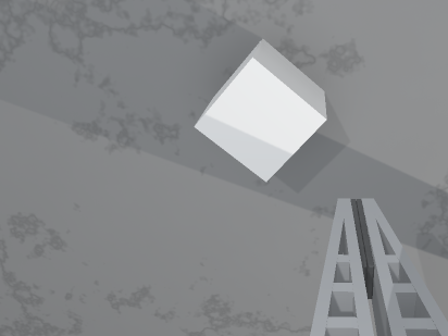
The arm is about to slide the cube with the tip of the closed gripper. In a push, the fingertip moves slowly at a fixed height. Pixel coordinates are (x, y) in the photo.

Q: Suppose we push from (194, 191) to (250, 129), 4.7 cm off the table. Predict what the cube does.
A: It slides along with almost no turn.
